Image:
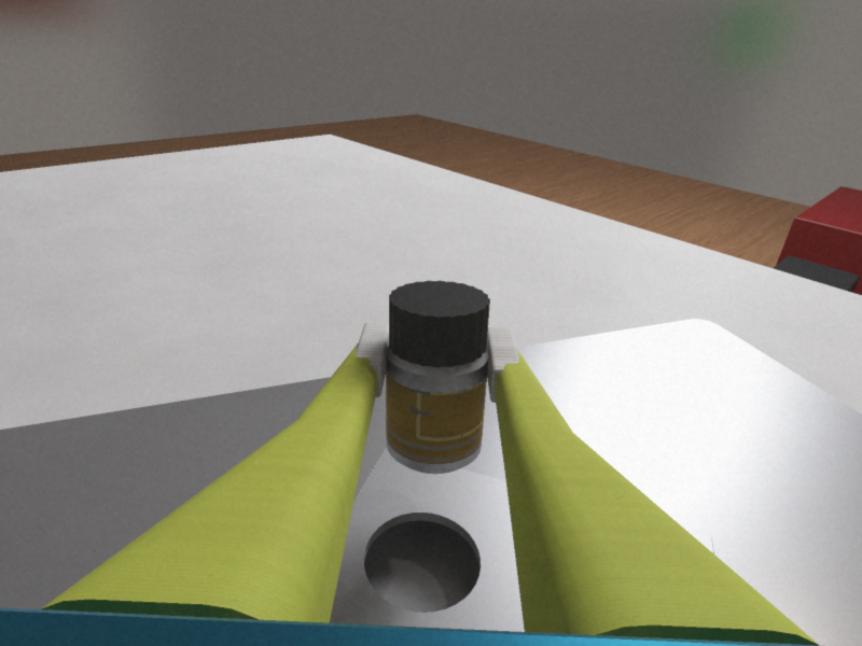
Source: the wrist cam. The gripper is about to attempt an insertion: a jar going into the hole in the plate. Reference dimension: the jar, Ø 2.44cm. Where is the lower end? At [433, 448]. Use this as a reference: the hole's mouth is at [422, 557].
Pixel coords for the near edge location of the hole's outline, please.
[417, 612]
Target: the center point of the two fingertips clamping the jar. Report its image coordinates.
[437, 339]
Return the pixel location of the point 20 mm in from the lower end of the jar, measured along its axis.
[436, 380]
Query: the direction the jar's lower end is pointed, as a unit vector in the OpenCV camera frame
[-0.03, 0.92, 0.40]
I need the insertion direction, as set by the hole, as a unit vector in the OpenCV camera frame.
[-0.07, 0.87, 0.49]
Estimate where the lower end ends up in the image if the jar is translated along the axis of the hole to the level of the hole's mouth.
[429, 499]
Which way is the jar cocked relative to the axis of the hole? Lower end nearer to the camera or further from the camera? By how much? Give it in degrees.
5° nearer
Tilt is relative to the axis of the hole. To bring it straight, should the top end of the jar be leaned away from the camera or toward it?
Lean it 5 degrees toward the camera.
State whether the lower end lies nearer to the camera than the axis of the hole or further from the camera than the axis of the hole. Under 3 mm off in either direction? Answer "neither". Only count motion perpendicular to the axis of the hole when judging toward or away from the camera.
Further
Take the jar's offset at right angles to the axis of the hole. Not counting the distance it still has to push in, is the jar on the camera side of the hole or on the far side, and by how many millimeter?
On the far side, 18.8 mm.
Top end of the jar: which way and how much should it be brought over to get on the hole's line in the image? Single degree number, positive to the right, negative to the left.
2°
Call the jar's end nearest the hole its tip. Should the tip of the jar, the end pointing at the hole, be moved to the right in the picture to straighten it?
No
